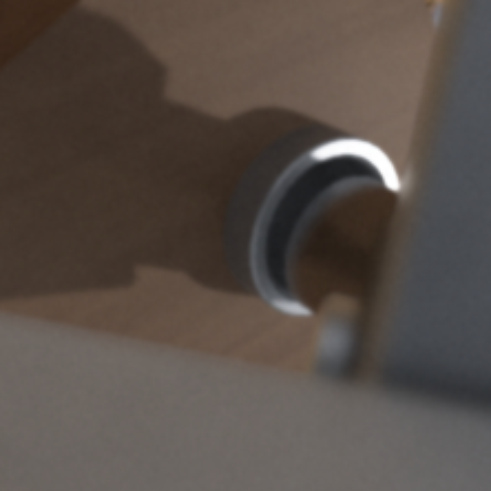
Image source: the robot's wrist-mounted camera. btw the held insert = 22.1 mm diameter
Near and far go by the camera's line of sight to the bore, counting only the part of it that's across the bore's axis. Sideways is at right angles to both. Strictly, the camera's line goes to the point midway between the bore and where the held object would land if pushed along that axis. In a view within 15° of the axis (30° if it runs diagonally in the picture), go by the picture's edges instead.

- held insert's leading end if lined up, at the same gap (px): [342, 235]
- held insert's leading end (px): [344, 245]
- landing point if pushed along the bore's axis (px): [333, 239]
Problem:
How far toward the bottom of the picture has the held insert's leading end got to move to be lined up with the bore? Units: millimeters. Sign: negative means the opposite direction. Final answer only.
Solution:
-1.1
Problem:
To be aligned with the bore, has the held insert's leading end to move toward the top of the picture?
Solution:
yes
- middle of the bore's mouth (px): [331, 229]
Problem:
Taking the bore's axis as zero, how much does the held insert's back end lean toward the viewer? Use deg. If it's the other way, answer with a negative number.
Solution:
2
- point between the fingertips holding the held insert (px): [447, 281]
